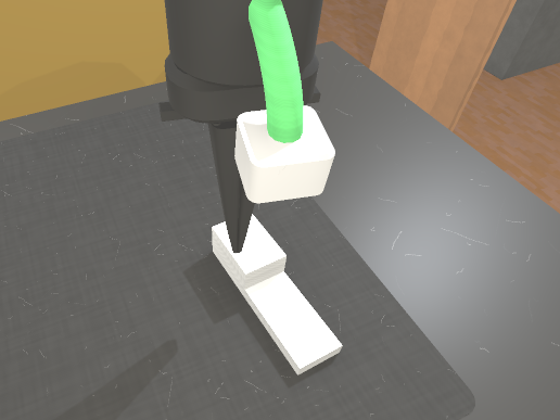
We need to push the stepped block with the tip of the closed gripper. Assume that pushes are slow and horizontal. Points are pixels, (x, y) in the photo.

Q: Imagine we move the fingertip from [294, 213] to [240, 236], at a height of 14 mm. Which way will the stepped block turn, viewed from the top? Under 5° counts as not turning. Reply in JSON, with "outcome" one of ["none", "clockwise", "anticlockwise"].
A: {"outcome": "anticlockwise"}
